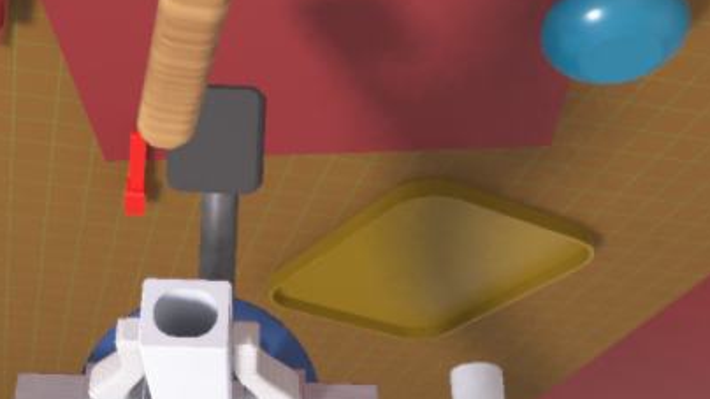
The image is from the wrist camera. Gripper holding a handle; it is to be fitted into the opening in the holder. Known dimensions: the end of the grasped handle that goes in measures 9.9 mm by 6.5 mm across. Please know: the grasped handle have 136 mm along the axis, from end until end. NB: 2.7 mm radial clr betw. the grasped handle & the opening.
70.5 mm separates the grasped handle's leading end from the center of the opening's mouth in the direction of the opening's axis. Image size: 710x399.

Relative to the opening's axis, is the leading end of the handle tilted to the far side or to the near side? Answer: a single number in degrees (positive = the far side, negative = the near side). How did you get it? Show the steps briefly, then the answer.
Leading end at x=163, y=138
30 mm back along its center line: x=185, y=41
If it were straight, that would be at x=150, y=36
The difference has a component of 7.5 px to the near side
At about 5.37 px/mm, that's 7.5 / 5.37 = 1.4 mm
Its rear end leans asin(1.4 / 30) = 3° that way, so its leading end points to the far side
=> 3
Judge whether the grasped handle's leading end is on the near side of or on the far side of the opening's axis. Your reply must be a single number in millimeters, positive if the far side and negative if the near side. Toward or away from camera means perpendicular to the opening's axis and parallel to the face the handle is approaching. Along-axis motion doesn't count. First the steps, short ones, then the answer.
Leading end at x=163, y=138, opening at x=185, y=313
Gap along the axis ≈ 70.5 mm
Pushed straight in, it lands at x=182, y=291
Its miss has a component of 21.8 px to the far side
Scale that way ≈ 3.99 px/mm
Offset = 21.8 / 3.99 = 5.5 mm
=> 5.5
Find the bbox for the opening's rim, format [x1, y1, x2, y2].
[152, 289, 217, 337]
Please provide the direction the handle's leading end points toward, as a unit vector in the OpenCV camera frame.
[-0.20, 0.47, 0.86]
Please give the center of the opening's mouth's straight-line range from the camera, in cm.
24.3 cm
